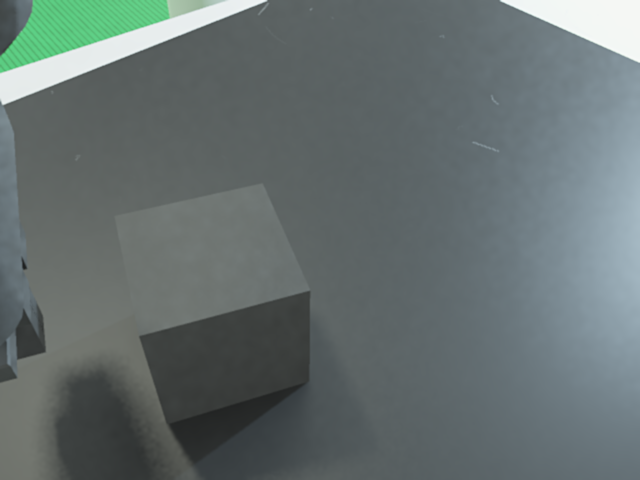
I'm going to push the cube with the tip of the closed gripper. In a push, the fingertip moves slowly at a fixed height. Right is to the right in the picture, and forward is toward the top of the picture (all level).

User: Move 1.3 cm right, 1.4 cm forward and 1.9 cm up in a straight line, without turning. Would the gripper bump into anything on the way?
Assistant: No.
